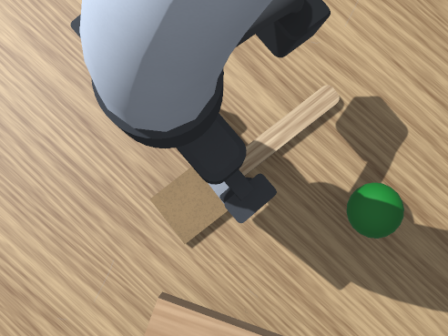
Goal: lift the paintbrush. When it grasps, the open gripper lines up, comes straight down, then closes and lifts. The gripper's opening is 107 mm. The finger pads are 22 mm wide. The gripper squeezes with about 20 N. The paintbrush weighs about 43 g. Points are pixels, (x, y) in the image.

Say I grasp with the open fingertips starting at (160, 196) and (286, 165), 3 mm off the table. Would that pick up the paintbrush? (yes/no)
no
